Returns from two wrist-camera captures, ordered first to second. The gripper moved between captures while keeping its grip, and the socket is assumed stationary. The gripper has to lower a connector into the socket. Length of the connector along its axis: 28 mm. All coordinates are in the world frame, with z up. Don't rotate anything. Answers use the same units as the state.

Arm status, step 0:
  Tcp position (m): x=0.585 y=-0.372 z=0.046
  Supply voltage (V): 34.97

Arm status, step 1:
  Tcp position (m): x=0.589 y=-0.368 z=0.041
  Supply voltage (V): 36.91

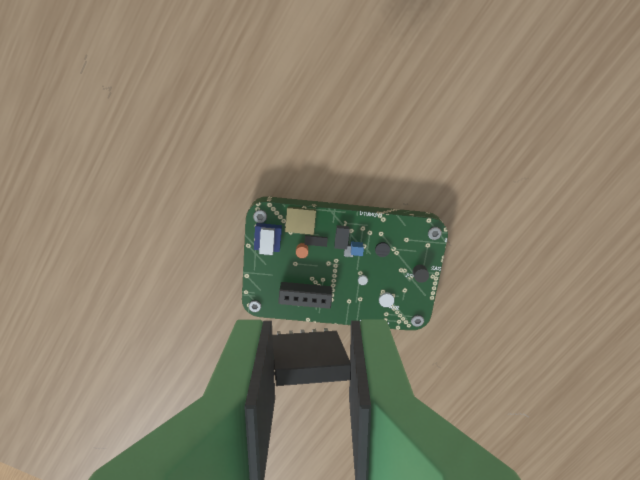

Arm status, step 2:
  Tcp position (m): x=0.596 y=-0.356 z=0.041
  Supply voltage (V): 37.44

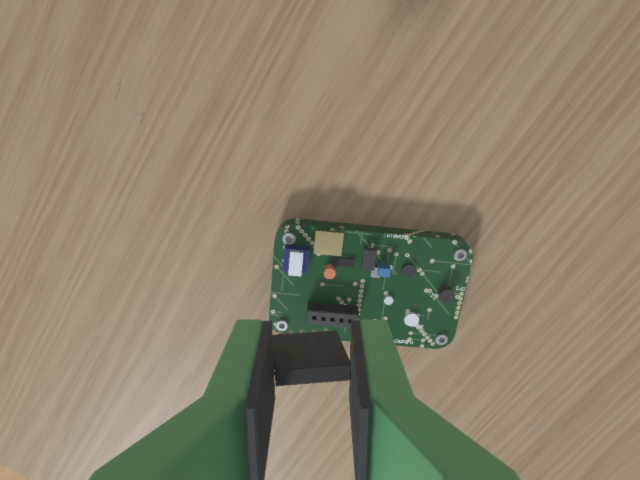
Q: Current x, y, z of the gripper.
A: x=0.596 y=-0.356 z=0.041
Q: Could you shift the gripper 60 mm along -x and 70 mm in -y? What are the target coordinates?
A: x=0.536 y=-0.426 z=0.041
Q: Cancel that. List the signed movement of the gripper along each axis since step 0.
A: x=0.011 y=0.016 z=-0.005
